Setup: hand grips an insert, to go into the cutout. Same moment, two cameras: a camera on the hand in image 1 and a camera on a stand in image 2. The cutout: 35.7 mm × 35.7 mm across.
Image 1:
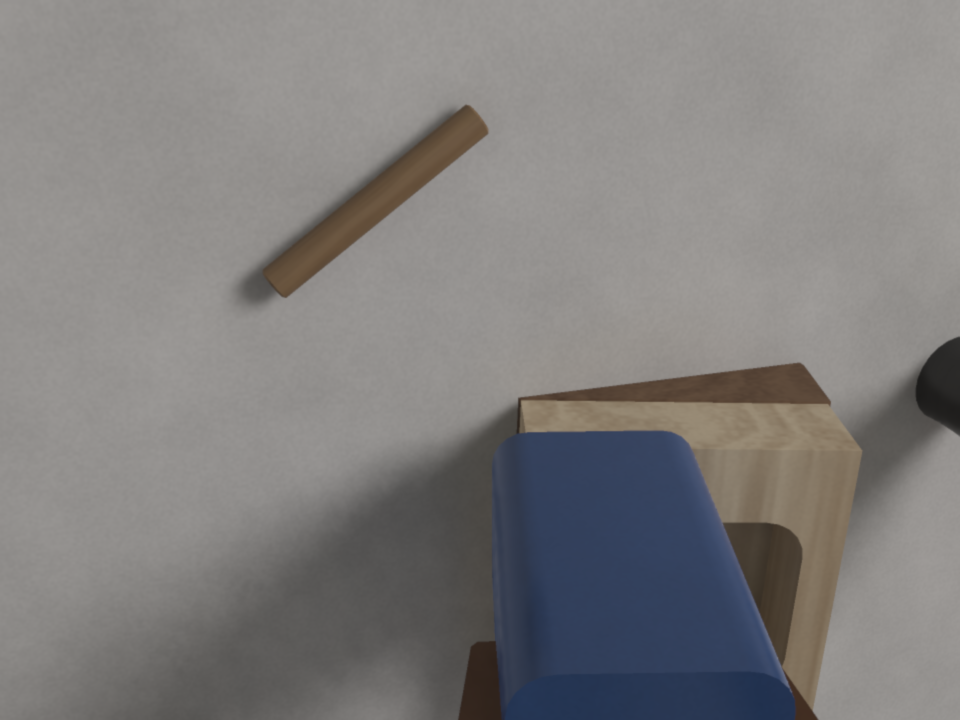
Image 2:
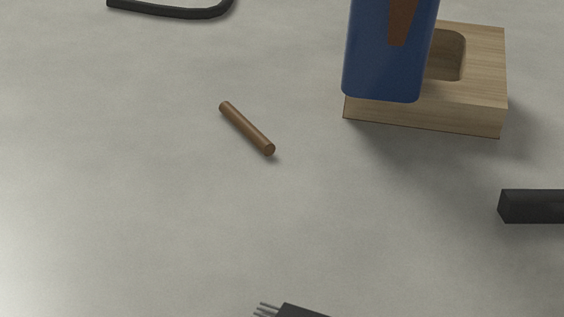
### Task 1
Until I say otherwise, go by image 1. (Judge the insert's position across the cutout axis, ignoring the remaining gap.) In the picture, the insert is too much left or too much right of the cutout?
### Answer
Too much left

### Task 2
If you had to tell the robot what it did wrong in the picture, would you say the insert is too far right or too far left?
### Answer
I'd say it's too far left.

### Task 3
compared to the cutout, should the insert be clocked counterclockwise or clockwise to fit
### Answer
clockwise

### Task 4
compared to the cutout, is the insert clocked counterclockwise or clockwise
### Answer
counterclockwise

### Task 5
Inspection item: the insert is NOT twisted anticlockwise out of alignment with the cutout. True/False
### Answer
False

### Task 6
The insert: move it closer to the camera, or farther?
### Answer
Farther

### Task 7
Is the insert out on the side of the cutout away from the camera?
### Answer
No

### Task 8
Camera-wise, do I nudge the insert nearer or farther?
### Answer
farther
